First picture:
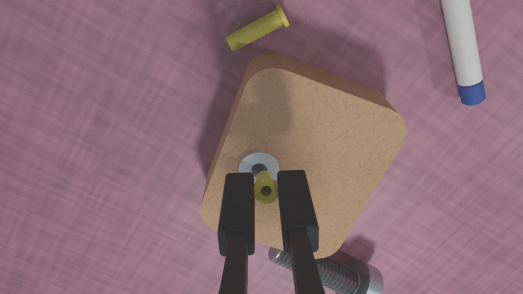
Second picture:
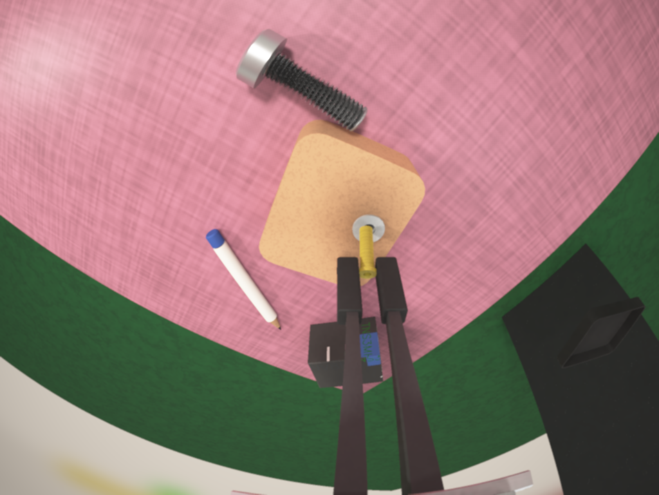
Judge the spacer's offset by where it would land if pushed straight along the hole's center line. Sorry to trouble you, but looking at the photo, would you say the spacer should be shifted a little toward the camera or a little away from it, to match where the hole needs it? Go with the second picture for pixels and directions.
away
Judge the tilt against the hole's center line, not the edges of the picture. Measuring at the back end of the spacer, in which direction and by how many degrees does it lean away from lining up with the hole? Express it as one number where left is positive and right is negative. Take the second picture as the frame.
+6°
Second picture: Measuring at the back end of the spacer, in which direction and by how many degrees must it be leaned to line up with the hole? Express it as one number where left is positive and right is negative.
-6°
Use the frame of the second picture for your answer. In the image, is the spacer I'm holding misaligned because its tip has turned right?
Yes
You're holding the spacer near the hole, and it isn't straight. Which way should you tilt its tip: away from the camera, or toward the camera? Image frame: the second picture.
away
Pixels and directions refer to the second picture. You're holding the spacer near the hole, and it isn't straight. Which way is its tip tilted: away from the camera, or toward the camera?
toward
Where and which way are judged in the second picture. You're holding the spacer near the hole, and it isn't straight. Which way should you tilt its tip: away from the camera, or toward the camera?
away
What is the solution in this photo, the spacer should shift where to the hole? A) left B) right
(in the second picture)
B
